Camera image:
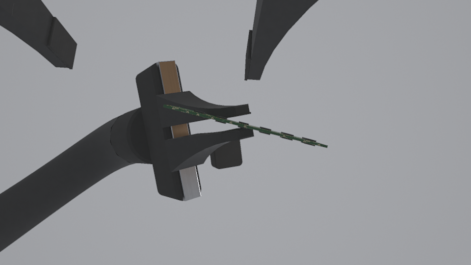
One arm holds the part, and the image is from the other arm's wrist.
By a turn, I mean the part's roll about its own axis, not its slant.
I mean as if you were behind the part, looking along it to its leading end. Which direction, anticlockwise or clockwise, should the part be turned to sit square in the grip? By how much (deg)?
25° clockwise
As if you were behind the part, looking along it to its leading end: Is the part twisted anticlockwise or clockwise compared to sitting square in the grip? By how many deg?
25° anticlockwise
